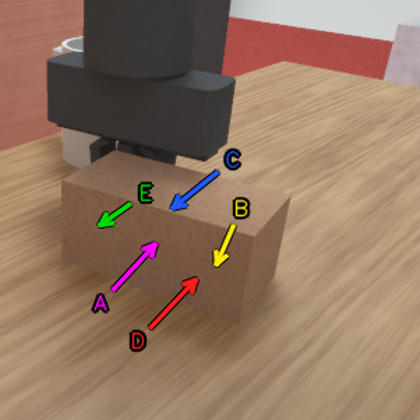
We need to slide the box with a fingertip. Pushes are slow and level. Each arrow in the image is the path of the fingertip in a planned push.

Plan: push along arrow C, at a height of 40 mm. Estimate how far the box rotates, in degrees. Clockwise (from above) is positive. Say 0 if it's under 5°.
0
